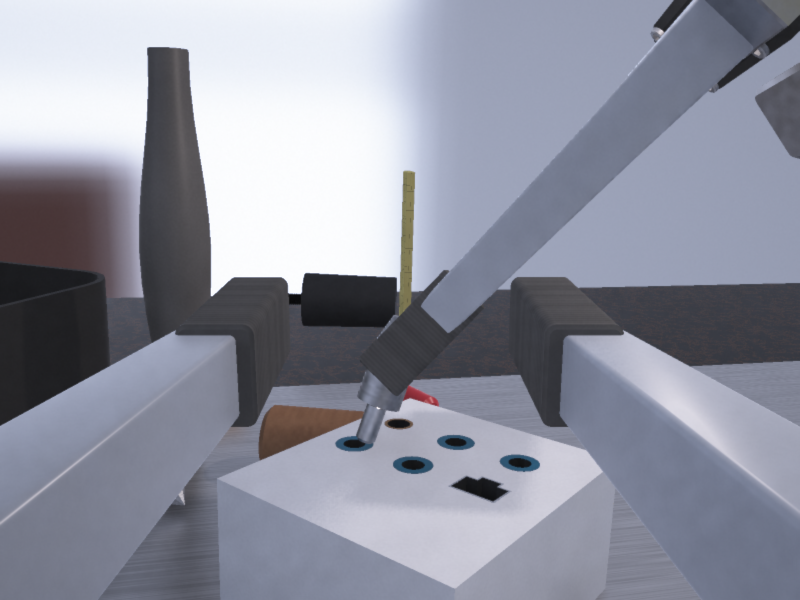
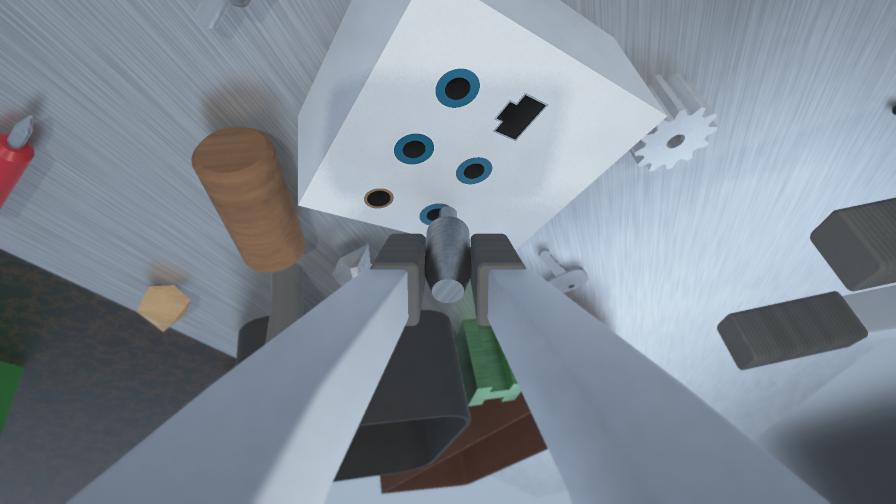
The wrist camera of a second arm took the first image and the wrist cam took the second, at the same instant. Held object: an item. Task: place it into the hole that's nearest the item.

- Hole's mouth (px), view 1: (354, 443)
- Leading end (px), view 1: (364, 441)
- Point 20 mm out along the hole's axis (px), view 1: (355, 374)
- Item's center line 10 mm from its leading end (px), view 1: (376, 406)
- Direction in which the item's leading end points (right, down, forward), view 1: [-0.33, 0.94, 0.07]
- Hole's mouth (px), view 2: (436, 214)
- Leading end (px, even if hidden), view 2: (448, 212)
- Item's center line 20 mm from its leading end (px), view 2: (448, 253)
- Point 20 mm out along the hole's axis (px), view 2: (447, 268)
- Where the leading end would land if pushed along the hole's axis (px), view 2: (446, 206)
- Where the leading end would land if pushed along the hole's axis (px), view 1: (364, 449)
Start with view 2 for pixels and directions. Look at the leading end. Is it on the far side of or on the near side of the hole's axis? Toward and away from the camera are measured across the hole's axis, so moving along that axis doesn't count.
Near side
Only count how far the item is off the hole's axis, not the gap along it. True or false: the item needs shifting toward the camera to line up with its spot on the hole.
False
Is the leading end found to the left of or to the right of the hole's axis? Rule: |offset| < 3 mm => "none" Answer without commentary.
Right
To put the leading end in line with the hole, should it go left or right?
Left
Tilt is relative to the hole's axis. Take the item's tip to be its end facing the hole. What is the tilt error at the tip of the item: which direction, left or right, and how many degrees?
Right, 7.5°
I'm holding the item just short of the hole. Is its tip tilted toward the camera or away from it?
Away from the camera.
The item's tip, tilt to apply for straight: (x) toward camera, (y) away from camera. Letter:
x
